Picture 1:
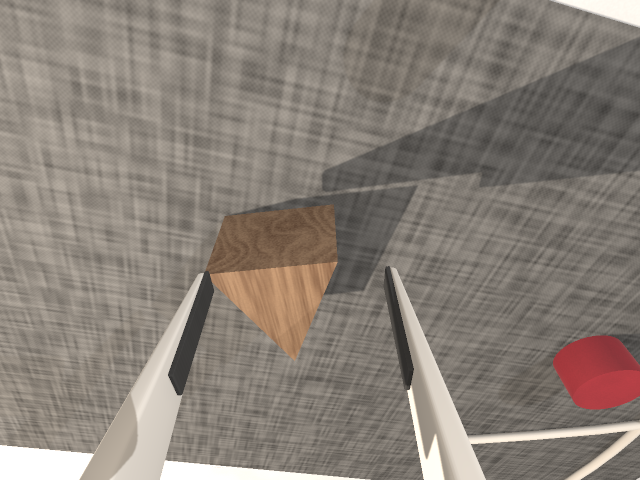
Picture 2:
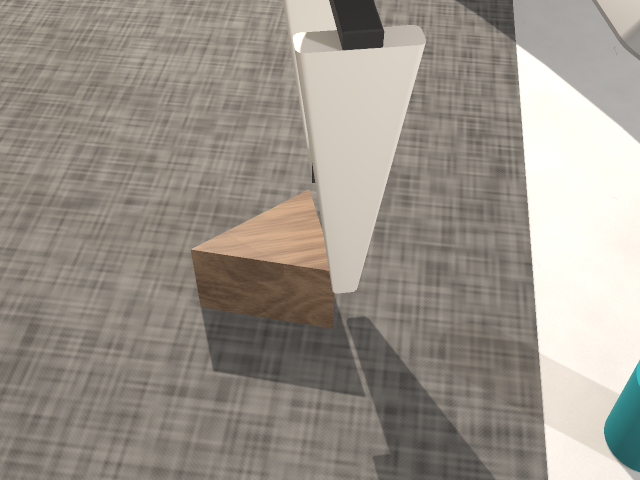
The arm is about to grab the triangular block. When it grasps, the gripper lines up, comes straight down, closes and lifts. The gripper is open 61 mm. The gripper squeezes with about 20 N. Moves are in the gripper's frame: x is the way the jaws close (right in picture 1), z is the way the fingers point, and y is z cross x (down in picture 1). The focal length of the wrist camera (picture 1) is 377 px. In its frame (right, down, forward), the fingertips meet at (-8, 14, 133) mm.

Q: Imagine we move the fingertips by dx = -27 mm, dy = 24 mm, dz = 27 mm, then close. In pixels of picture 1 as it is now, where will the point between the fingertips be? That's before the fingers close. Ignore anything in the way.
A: (243, 277)

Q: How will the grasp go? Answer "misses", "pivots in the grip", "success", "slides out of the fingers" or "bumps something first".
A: bumps something first
